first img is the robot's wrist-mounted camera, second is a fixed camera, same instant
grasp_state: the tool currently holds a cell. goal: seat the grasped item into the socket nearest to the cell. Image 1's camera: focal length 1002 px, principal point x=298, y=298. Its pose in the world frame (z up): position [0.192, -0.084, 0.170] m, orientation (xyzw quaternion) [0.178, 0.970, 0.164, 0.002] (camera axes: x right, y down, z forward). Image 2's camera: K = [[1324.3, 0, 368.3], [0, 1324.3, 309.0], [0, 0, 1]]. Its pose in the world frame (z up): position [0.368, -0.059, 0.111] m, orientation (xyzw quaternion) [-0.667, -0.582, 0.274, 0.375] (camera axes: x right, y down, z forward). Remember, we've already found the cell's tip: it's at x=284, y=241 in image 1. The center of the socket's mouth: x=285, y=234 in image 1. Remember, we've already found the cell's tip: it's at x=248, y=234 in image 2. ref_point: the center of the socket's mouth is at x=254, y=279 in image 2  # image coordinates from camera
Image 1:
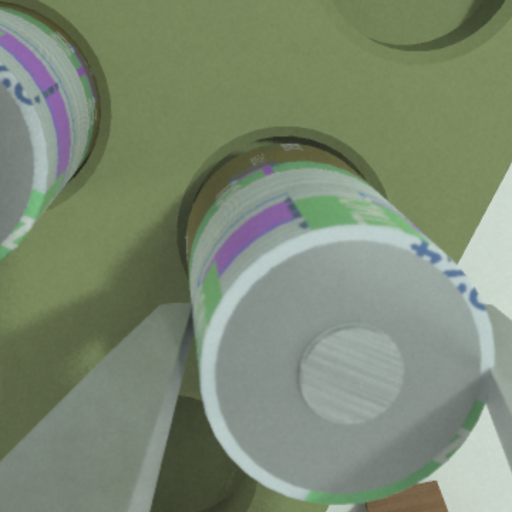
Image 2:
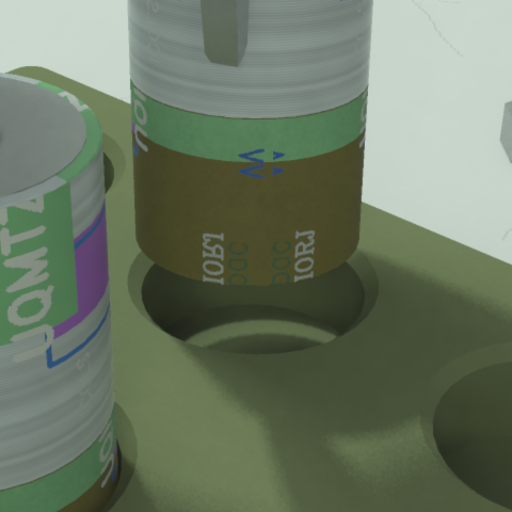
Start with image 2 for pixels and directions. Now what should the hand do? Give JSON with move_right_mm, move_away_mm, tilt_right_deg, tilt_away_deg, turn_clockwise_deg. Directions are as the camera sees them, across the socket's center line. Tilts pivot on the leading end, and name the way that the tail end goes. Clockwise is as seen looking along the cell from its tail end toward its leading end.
{"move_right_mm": 1.1, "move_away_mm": 0.2, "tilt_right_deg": 1, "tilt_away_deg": -5, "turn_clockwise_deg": 0}
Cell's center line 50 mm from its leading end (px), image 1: x=333, y=339
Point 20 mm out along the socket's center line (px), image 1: x=290, y=267
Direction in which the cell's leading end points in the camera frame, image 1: [-0.13, -0.29, 0.95]
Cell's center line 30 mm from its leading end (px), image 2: x=250, y=38
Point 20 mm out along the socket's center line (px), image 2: x=257, y=163
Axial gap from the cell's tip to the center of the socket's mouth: 8.1 mm
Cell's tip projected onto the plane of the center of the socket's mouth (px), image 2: x=247, y=279
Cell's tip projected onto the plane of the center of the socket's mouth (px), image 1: x=282, y=229
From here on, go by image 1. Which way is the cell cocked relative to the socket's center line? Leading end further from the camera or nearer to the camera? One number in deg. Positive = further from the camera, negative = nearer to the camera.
1.0
